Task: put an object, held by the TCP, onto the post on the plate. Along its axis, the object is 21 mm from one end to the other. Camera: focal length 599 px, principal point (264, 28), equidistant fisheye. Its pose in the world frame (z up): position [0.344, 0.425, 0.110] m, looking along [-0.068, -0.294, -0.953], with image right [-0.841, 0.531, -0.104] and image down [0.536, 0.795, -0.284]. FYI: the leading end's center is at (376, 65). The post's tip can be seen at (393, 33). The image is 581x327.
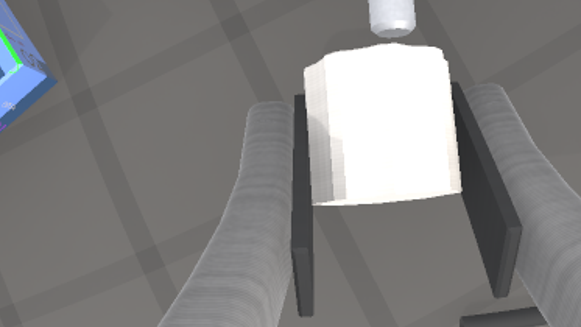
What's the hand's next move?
Tilt the object's rear end 3 degrees further from the camera, pivoting on its leading end. Shift the object 3 mm to the right and 3 mm nearer to the camera. Then push it straight on.

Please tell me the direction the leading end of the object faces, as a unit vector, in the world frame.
[-0.49, -0.87, -0.05]

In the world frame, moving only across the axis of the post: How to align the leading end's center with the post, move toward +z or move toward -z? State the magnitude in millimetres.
+z, 3 mm

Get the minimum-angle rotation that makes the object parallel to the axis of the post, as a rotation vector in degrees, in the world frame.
[-3, 2, -1]

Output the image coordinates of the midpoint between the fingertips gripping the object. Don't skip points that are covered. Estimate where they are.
(377, 119)

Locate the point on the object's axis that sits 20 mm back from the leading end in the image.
(387, 194)

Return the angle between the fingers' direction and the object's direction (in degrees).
47 degrees

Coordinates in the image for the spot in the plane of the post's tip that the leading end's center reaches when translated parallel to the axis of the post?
(374, 39)

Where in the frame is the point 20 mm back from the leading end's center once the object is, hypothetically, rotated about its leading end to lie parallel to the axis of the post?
(383, 195)
